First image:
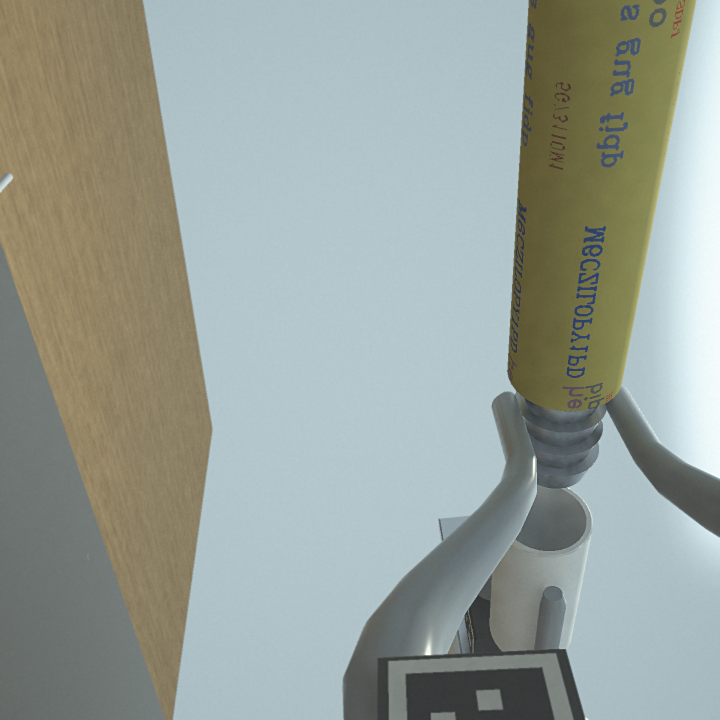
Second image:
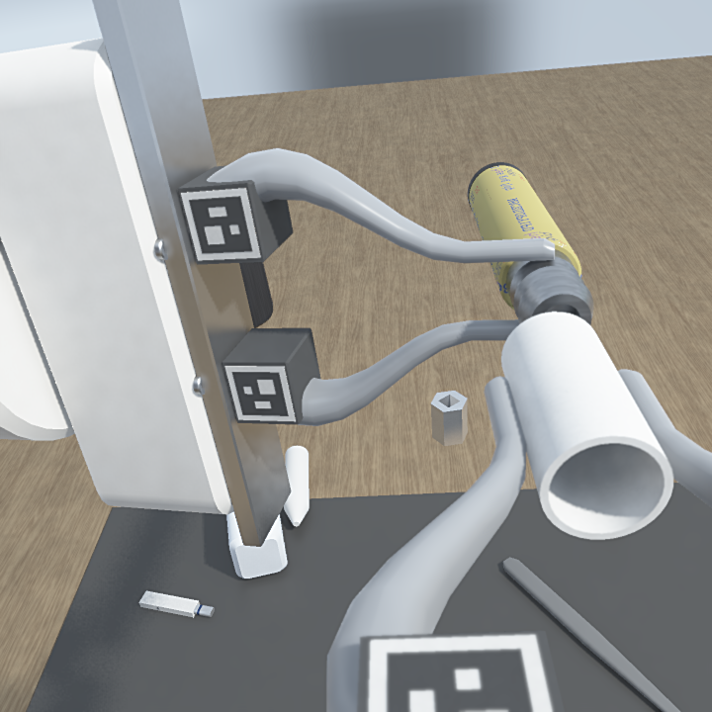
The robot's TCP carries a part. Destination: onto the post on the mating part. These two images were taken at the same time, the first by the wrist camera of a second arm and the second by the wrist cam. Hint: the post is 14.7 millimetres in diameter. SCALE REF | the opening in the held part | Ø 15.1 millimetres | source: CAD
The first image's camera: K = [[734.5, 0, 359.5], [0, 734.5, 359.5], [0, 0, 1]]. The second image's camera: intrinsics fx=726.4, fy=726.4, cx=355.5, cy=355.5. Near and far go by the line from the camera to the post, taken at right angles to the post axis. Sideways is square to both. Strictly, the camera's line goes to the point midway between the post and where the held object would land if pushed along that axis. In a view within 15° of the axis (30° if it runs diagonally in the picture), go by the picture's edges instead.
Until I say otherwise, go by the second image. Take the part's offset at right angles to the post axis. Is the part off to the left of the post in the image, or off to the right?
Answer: It's off to the left.
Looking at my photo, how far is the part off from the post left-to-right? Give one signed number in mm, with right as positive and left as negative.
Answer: -4.2 mm
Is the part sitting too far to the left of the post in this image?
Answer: Yes
